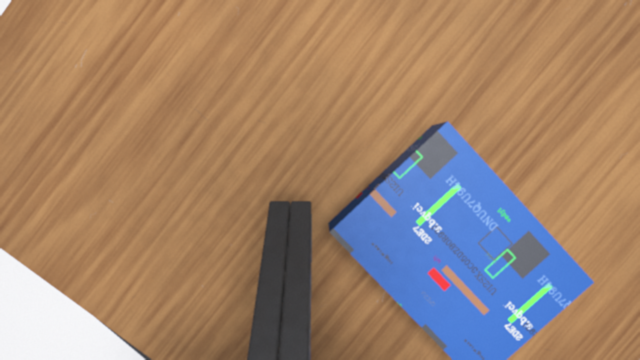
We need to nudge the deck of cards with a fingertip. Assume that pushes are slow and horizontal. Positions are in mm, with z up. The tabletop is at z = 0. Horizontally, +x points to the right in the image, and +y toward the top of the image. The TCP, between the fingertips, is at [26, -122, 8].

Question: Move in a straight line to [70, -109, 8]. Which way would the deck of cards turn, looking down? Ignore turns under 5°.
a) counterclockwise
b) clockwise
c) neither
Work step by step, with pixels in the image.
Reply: The push goes from [291, 217] to [403, 184].
In the image, it goes mostly right.
The center of mass is at [453, 251].
The push's line passes above the center of mass.
Pushing right, above the center of mass, turns it clockwise.
Answer: b
